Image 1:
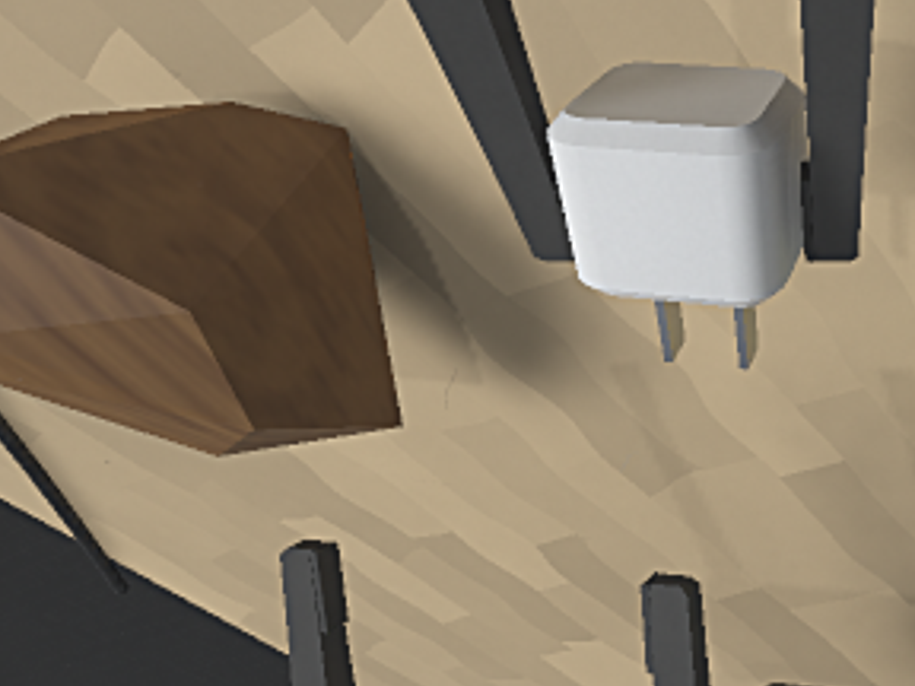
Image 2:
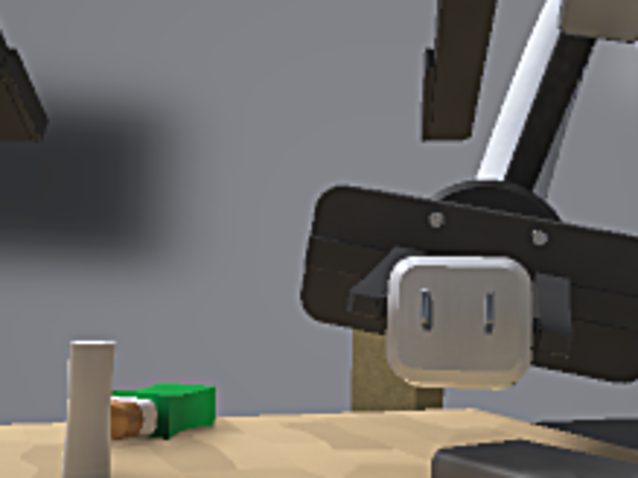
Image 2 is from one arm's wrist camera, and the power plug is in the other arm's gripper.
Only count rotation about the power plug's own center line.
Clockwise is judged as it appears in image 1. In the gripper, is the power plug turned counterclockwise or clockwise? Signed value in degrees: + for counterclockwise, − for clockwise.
-10
